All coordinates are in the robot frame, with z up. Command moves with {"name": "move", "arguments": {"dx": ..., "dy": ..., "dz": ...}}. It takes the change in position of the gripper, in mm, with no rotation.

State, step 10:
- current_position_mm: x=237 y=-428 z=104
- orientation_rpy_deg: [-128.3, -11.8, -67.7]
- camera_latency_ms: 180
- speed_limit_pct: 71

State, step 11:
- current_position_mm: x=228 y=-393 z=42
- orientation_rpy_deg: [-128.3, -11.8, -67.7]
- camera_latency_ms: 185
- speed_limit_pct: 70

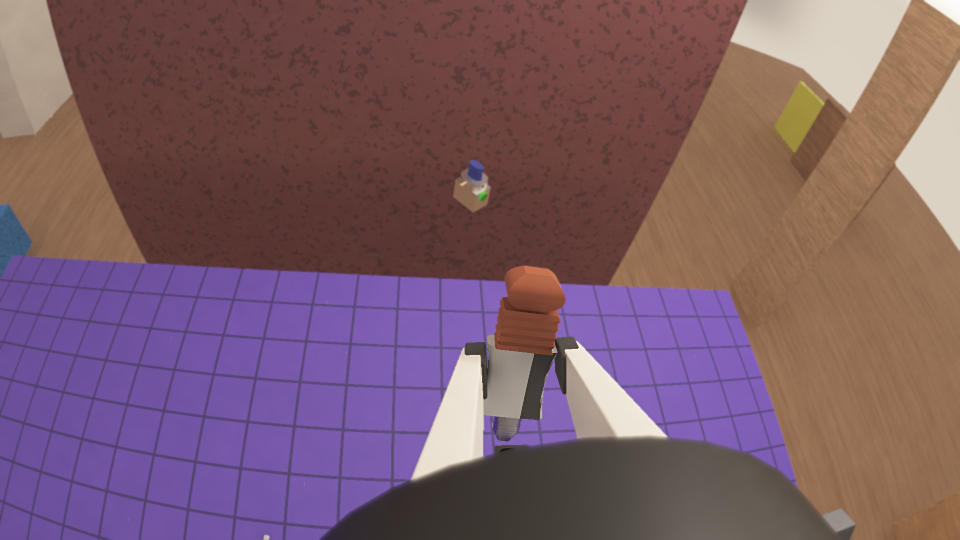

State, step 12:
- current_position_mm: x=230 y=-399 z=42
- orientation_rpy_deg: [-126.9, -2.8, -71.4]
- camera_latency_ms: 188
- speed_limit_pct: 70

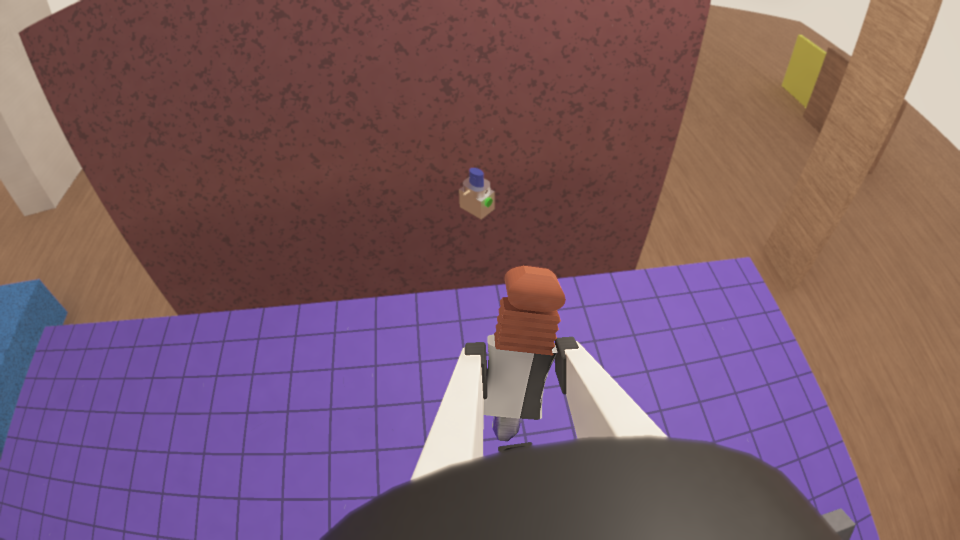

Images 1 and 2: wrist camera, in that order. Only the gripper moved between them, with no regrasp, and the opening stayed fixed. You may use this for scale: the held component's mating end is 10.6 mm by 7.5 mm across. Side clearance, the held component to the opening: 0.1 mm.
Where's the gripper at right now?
x=230 y=-399 z=42
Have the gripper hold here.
{"name": "move", "arguments": {"dx": 0, "dy": 0, "dz": 0}}
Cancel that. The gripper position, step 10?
x=237 y=-428 z=104
